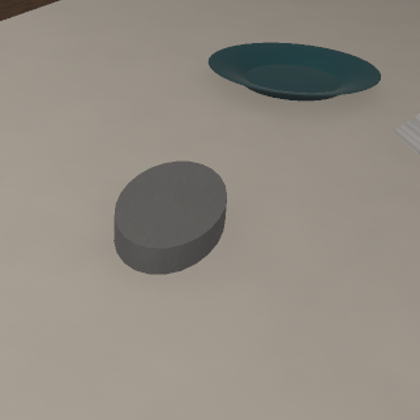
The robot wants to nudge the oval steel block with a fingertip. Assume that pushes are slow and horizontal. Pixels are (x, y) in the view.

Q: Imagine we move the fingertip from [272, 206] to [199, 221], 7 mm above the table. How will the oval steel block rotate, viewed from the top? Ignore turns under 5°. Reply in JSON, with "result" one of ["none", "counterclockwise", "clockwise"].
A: {"result": "clockwise"}
